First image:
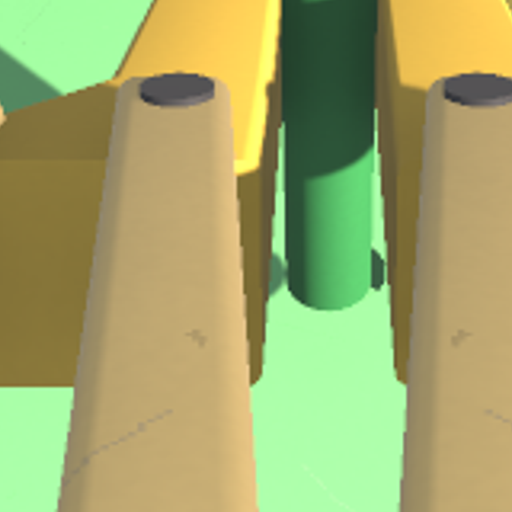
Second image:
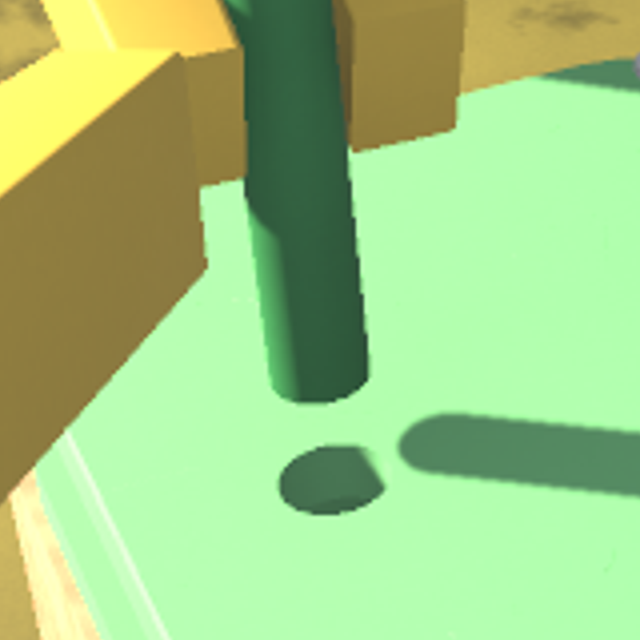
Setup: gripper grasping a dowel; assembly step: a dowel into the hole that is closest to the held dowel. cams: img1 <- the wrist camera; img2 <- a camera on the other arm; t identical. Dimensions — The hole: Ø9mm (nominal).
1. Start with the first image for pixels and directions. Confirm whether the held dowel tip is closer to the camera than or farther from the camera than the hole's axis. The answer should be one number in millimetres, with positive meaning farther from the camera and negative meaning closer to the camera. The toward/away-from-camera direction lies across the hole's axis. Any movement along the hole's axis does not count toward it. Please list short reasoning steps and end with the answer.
The first image: lower end at (328, 278), hole at (341, 271)
The second image: lower end at (320, 374), hole at (334, 479)
Let g be the gap along the axis, d the offset away from the first image's camera, and s the offset to the right in the first image
s ≈ -1.3 mm
In the first image it looks -0.8 mm out along the axis: 0.68 g + 0.73 d = -0.8
In the second image it looks 8.6 mm out along the axis: 0.77 g - 0.62 d - 0.13 s = 8.6
Solving: g = 5.8 mm, d = -6.5 mm
So: -6.5
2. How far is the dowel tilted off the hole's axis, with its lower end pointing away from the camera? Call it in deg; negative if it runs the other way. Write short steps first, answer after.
If it were straight, the dowel would be seen about 43° from end-on
It's seen about 43° from end-on
Its top leans 43 - 43 = 0°
So: 0
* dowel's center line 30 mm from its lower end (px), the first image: (328, 33)
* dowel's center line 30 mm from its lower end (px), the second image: (282, 55)
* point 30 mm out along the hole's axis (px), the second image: (295, 166)
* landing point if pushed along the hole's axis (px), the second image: (327, 429)
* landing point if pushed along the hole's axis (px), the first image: (328, 319)
